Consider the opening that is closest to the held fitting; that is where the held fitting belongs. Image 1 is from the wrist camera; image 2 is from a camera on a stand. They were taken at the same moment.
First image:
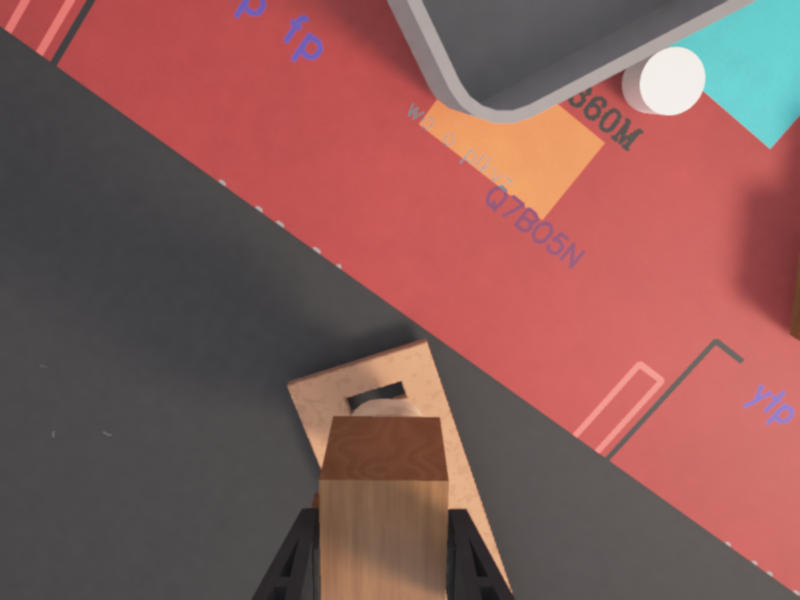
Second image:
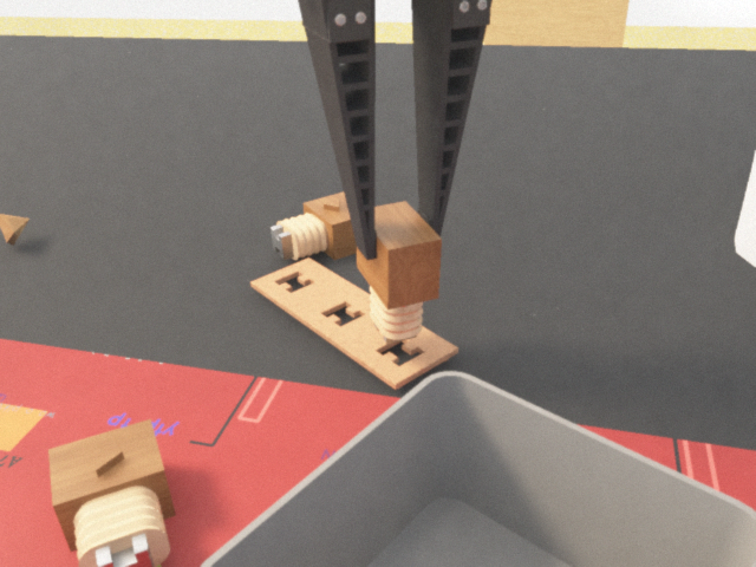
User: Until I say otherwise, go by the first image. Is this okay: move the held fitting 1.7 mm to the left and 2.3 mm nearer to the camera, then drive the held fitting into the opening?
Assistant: No. Swing the held fitting's back end 2° further from the camera, pivoting on its tip. Roll it 19° anticlockwise, as seen from its back end. Then make that move, and push it straight in.
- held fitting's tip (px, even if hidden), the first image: x=387, y=439
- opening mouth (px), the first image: x=382, y=415
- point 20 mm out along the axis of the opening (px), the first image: x=381, y=445
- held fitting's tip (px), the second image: x=395, y=331
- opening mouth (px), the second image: x=400, y=350
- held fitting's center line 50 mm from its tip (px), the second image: x=396, y=251
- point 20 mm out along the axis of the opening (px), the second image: x=400, y=320
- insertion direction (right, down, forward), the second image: [0.03, 0.85, 0.52]
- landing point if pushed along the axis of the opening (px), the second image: x=395, y=349
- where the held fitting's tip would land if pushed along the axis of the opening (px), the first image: x=387, y=422

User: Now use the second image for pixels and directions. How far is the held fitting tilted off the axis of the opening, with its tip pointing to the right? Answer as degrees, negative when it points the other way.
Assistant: -2

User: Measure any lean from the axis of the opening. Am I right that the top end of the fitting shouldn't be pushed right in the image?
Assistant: Yes

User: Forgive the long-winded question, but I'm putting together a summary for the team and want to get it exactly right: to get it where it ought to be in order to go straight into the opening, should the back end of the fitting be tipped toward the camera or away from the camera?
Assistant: Away

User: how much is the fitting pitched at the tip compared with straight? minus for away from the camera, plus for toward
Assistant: -2°
